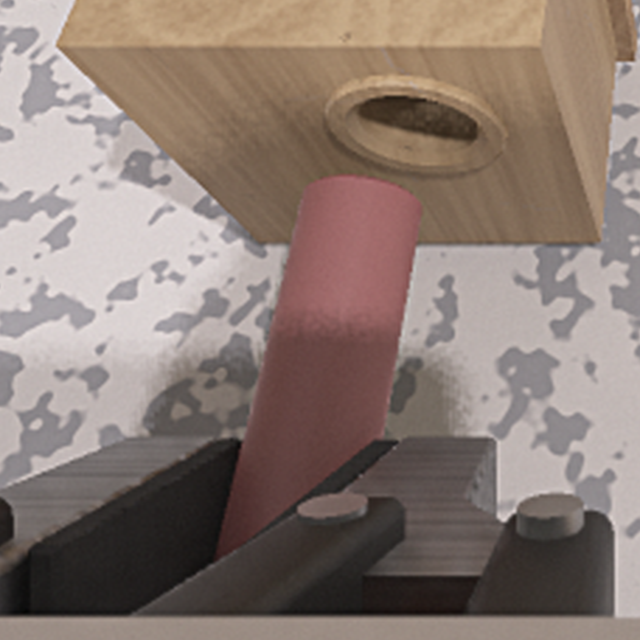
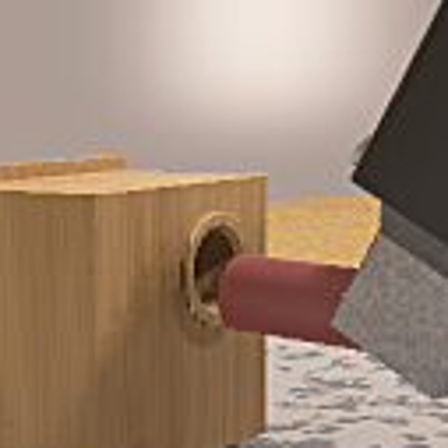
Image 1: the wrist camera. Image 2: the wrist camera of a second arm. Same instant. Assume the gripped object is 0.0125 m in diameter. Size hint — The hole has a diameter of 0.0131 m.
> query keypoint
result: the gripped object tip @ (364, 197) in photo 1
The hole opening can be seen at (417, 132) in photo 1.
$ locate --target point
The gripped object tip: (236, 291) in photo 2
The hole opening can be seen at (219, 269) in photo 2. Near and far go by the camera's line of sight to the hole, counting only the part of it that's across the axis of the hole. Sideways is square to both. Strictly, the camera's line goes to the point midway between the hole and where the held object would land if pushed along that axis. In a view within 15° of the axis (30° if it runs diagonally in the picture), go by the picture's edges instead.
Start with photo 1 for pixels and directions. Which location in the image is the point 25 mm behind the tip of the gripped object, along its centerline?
(317, 426)
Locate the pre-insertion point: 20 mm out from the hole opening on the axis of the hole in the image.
(382, 301)
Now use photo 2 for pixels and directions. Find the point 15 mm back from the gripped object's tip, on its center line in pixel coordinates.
(320, 303)
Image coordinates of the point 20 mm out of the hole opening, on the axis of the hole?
(327, 279)
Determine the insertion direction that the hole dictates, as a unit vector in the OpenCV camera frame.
[-0.67, -0.05, 0.74]
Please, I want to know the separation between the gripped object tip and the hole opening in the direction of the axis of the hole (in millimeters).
6.8 mm
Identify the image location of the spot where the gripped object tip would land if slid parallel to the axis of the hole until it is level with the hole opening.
(201, 288)
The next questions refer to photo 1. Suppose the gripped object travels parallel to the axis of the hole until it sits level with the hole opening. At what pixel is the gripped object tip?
(376, 144)
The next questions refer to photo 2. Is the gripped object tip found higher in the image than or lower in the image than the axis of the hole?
lower
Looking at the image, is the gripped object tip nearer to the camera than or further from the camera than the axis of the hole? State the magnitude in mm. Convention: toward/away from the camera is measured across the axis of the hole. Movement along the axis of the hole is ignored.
nearer, 4.9 mm
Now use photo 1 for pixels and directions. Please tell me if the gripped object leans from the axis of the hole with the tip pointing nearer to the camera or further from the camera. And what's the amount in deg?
nearer, 2 deg
